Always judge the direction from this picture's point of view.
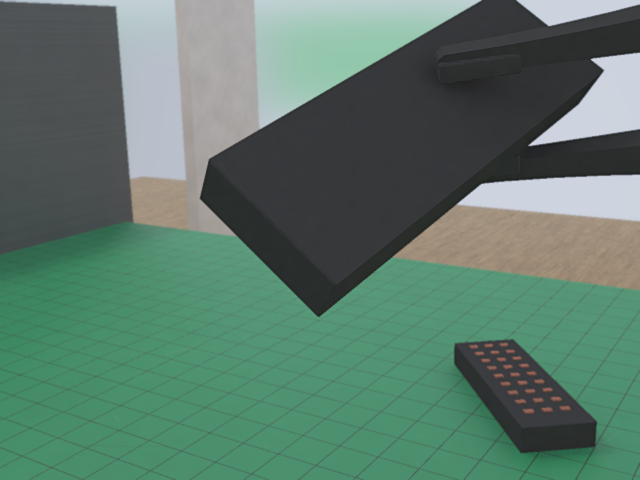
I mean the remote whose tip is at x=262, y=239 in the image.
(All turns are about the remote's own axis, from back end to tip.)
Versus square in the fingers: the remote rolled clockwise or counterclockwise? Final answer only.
clockwise

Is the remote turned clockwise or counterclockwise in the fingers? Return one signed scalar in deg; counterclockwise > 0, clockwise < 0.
-30.3
